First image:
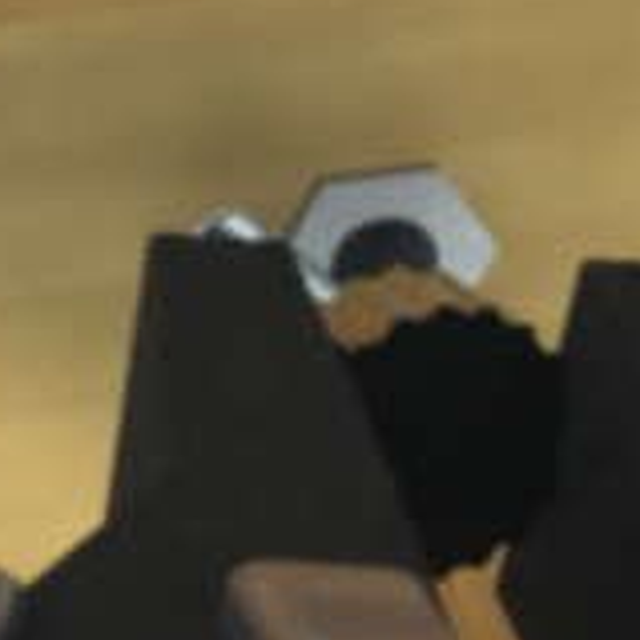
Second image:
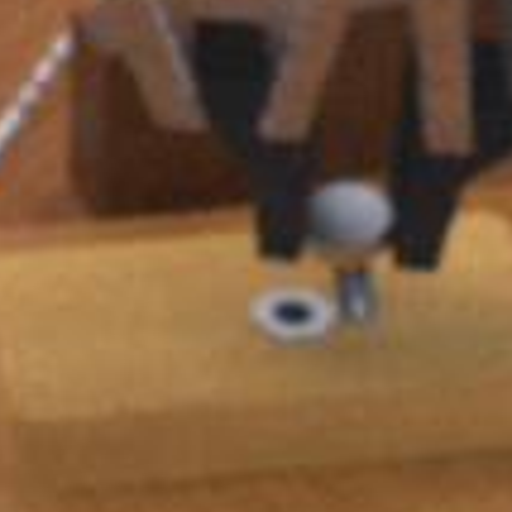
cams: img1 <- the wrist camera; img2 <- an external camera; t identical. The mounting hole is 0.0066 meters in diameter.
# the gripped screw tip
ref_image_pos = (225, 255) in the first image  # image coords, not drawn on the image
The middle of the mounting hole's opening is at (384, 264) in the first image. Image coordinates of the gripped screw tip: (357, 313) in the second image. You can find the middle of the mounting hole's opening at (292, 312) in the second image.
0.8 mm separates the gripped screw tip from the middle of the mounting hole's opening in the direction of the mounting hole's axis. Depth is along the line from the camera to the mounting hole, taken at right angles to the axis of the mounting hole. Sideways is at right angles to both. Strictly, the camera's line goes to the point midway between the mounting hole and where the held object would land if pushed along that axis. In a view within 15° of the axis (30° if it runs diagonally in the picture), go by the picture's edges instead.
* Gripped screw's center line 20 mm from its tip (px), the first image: (423, 428)
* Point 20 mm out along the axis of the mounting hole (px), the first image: (546, 498)
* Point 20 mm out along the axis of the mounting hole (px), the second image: (298, 207)
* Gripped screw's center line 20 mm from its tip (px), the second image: (345, 223)
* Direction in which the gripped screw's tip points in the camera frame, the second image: [0.10, 0.71, 0.70]
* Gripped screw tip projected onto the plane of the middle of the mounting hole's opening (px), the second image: (357, 317)
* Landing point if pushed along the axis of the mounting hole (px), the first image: (221, 248)

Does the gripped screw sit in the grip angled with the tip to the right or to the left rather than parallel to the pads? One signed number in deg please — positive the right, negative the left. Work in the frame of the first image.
-12.6

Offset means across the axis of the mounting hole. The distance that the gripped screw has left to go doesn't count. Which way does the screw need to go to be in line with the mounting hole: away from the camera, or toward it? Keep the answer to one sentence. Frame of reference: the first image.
It needs to go away from the camera.

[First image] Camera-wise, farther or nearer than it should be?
Nearer

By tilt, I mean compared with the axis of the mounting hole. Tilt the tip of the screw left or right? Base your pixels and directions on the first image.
Right

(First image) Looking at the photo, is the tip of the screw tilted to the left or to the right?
To the left.
